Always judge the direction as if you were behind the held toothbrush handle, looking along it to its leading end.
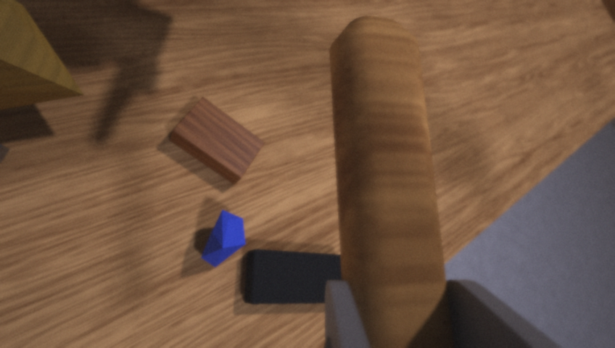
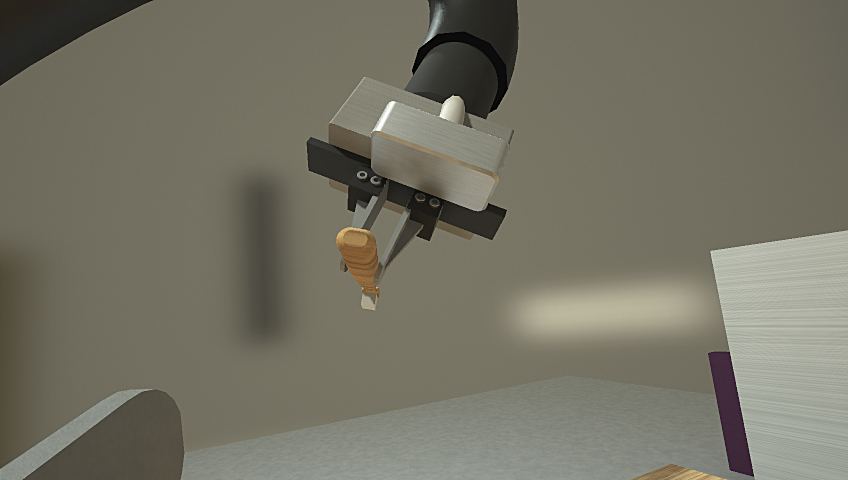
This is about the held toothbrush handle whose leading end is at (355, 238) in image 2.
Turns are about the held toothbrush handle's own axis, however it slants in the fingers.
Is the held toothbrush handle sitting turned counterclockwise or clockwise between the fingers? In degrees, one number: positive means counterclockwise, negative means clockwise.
-13
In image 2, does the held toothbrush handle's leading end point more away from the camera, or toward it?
toward
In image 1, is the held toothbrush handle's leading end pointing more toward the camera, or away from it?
away
